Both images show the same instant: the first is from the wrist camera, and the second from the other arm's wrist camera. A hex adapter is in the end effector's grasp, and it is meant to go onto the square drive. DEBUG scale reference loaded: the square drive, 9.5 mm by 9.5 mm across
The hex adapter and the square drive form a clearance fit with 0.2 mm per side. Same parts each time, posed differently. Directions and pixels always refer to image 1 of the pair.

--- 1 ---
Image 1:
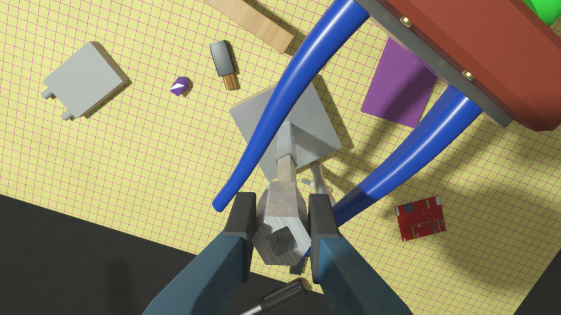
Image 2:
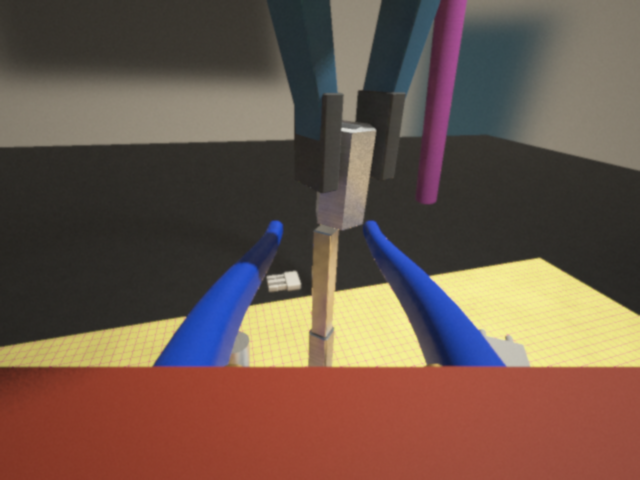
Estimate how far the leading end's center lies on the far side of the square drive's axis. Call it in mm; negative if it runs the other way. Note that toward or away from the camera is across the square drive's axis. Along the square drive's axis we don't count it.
-5.4
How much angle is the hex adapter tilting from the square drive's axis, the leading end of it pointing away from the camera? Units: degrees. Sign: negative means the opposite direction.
3.5
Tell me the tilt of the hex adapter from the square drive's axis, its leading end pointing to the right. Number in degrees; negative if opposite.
-0.7
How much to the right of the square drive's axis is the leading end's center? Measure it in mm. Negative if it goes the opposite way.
-2.7
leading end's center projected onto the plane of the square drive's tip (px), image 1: (281, 194)
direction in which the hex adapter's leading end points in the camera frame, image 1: [0.00, -0.26, 0.97]
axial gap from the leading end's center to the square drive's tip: 7.0 mm

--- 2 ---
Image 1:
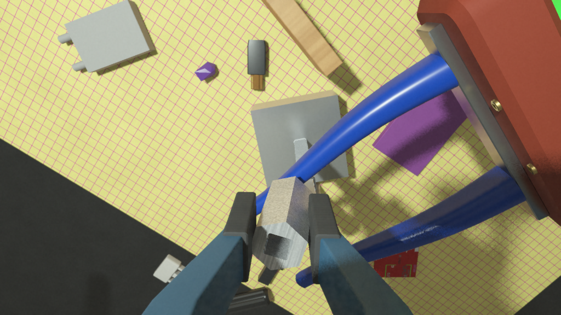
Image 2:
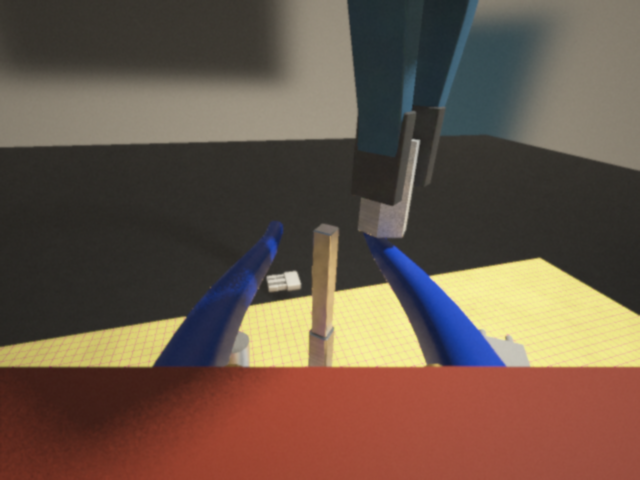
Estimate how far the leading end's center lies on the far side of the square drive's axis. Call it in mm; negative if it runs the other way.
-23.9
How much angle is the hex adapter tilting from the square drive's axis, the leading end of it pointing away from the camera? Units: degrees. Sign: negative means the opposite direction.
-2.4
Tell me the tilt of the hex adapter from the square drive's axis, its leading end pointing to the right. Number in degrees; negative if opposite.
6.9
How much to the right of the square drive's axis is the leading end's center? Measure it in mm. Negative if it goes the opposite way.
-11.0
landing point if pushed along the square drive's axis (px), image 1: (289, 195)
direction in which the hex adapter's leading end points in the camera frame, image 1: [0.13, -0.36, 0.92]
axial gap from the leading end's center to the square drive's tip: 1.6 mm
